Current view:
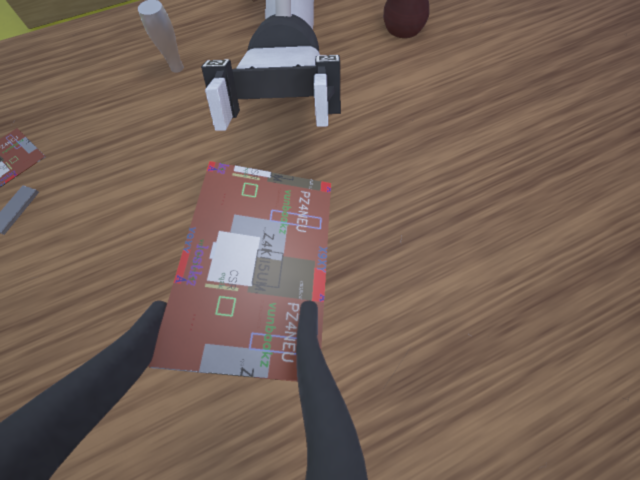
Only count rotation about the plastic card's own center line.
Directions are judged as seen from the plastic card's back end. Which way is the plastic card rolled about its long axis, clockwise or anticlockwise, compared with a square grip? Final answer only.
clockwise
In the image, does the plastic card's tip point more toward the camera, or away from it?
away
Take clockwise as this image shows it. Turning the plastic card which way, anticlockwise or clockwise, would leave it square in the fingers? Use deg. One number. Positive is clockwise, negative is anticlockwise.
-12
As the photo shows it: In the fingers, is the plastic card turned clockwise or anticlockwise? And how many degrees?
12 degrees clockwise
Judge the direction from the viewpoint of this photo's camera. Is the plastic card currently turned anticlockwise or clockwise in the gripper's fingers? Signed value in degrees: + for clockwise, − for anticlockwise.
12
